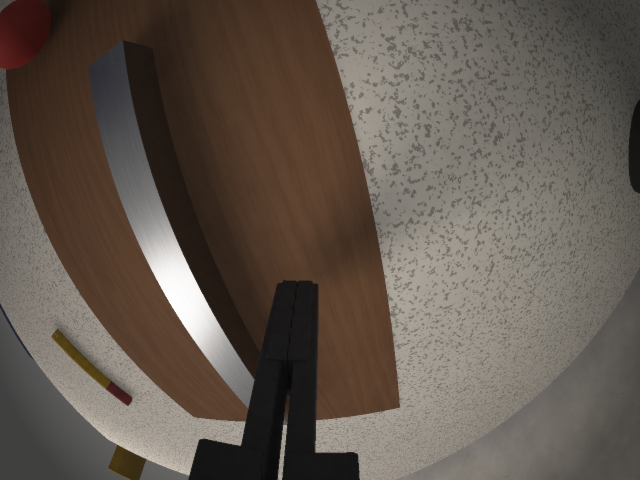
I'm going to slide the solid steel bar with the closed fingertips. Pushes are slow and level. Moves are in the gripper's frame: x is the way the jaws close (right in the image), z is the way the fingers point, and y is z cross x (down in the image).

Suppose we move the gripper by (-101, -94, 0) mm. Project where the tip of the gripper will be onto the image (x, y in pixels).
(92, 129)

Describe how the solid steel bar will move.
It slides, and turns counterclockwise by about 15° (seen from above).

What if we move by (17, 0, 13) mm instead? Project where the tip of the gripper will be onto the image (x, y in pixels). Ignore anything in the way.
(333, 286)

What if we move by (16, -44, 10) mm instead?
(333, 208)

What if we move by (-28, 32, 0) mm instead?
(253, 340)

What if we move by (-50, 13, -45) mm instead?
(181, 381)

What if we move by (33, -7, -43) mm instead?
(383, 364)
